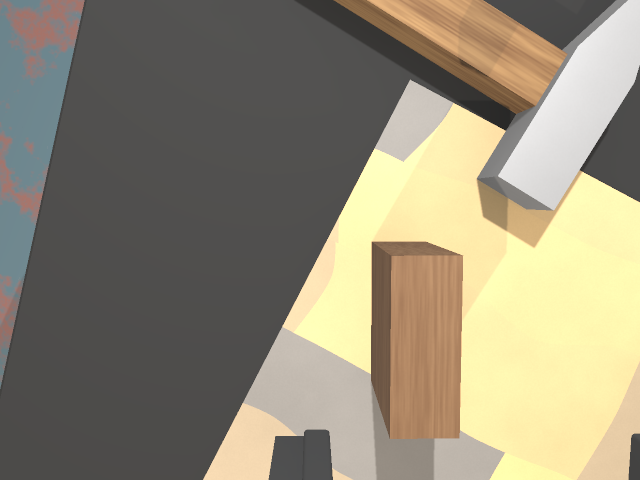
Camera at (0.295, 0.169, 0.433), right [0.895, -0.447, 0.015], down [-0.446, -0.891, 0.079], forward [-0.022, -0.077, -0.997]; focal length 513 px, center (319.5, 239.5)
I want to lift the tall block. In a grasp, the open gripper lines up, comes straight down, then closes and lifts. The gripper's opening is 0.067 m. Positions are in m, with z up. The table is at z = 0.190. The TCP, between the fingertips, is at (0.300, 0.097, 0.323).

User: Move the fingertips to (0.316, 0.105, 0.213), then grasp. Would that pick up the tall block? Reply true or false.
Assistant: true
